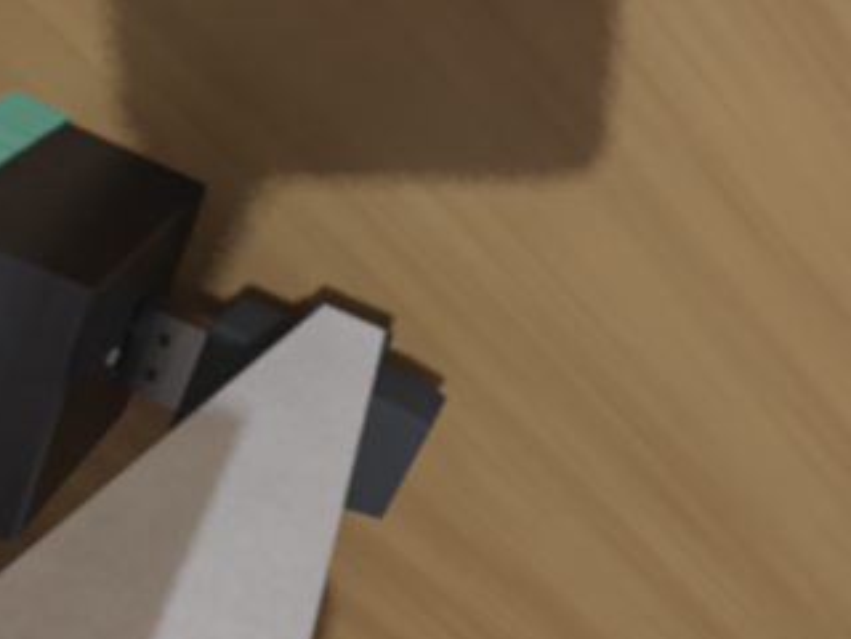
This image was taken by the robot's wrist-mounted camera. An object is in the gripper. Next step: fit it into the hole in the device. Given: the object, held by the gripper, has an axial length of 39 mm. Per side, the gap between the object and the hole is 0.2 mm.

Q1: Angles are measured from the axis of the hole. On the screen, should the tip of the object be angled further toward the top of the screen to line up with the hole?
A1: No
